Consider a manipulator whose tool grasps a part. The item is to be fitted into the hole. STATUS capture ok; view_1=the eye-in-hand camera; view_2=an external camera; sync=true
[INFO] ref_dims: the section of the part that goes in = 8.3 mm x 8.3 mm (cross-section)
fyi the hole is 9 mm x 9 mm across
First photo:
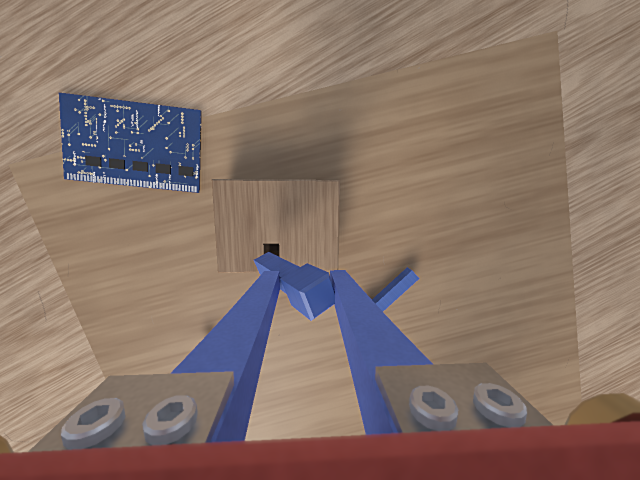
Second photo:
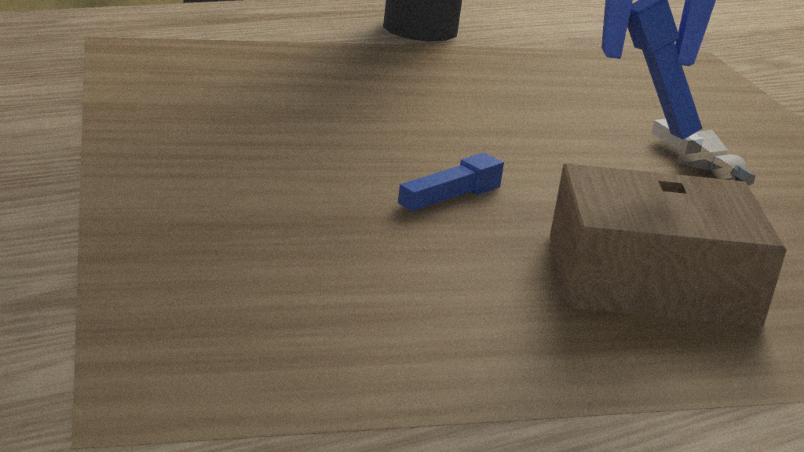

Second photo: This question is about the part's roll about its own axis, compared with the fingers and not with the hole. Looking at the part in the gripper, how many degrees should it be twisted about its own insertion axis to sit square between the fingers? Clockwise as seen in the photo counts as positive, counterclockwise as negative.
21°

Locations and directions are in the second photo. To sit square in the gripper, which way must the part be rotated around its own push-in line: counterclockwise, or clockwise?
It must be rotated clockwise, by 21 degrees.

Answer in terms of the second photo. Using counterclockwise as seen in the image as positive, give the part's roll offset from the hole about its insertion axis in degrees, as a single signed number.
21

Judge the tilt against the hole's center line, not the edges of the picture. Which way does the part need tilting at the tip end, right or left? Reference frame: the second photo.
Left

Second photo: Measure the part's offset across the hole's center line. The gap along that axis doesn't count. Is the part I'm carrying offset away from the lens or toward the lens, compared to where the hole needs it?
It's offset away from the lens.
